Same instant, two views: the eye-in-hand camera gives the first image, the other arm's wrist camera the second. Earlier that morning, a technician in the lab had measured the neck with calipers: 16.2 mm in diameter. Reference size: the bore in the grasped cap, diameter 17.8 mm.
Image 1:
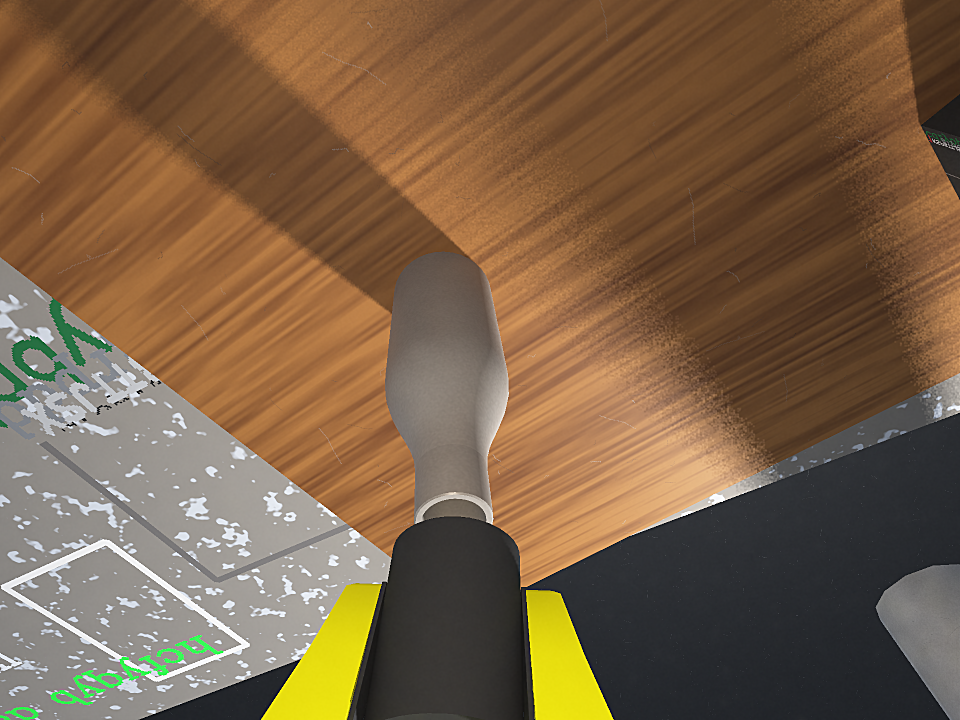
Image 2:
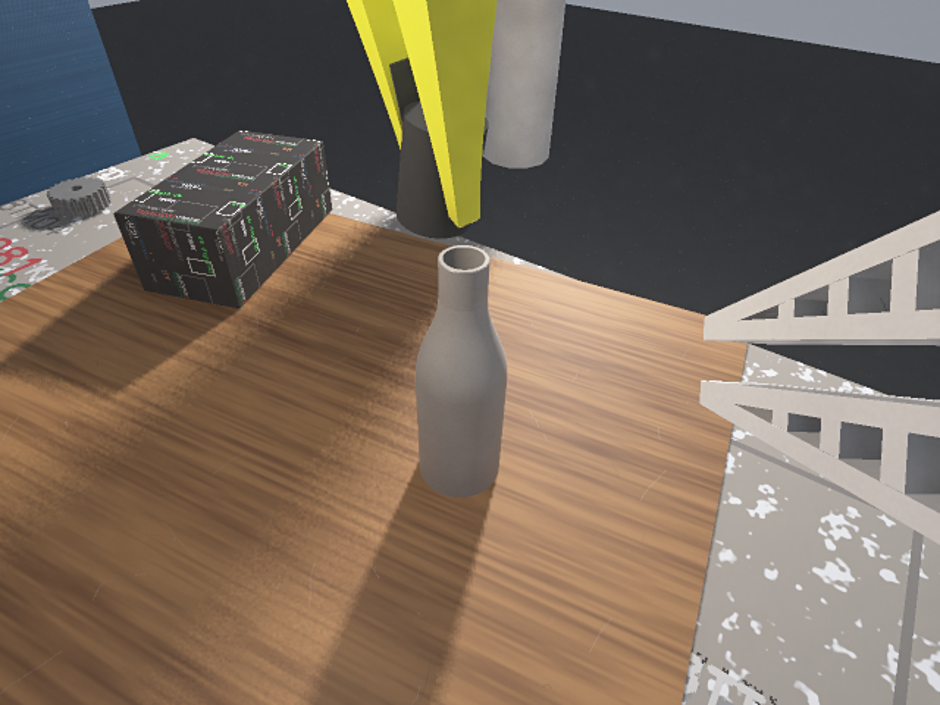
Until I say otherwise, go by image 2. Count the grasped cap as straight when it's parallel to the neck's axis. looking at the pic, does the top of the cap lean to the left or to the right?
right
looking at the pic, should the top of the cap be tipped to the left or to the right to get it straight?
left
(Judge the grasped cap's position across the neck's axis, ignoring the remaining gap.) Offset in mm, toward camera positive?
4.7 mm
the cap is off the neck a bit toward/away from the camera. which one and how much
toward, 4.7 mm
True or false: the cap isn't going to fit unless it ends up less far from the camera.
False
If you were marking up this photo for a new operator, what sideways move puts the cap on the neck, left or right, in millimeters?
Right, 8.9 mm
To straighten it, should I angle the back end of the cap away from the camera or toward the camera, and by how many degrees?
Away from the camera, 3.1 degrees
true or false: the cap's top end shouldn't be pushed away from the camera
false
